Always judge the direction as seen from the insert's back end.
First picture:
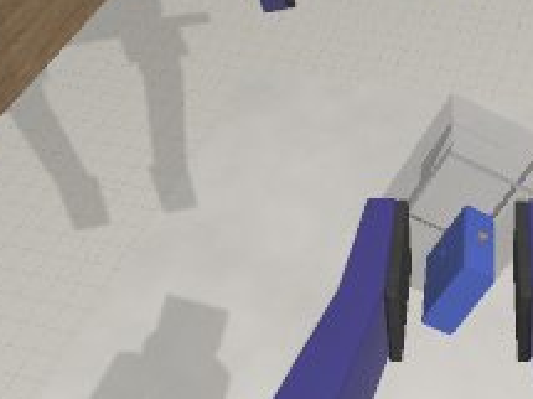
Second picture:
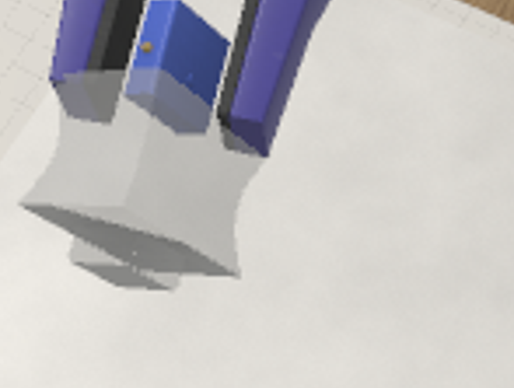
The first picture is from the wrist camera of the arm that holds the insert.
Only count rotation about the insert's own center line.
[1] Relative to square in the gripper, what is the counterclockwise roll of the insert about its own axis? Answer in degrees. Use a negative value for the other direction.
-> -30.8

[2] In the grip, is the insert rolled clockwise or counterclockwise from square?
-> Clockwise
